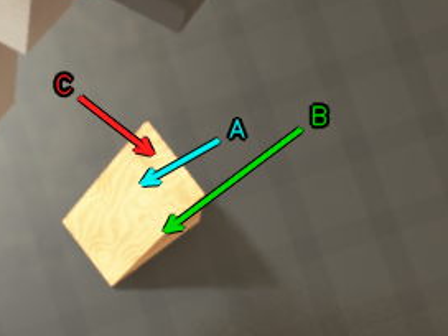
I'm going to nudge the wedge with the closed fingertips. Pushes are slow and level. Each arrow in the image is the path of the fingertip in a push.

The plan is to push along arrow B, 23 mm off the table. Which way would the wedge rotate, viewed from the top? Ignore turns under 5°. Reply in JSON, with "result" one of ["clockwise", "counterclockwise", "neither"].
{"result": "clockwise"}
